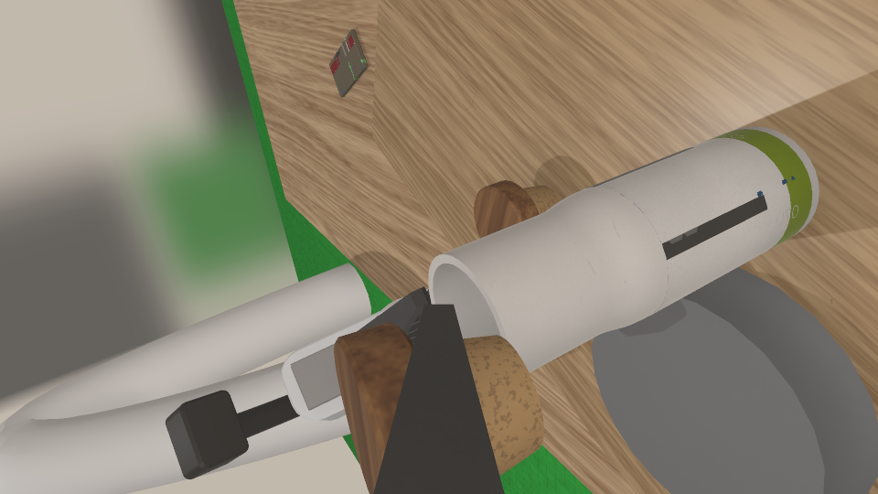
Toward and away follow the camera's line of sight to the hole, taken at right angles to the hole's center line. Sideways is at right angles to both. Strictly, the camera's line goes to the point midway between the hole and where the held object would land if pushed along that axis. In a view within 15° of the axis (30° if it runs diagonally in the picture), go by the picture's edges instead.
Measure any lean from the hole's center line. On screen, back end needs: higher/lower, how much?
Lower, 8°
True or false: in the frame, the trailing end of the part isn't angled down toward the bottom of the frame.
True
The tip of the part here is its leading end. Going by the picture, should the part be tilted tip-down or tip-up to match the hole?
tip-up
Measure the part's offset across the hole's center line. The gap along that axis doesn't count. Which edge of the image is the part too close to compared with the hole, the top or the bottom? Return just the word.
bottom
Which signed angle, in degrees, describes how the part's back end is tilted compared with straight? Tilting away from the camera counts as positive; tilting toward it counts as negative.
+4°
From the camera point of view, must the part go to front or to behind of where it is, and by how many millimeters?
To behind, 20 mm
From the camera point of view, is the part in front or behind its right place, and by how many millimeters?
In front, 20 mm
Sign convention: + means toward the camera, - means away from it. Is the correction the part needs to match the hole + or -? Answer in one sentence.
The correction is -.
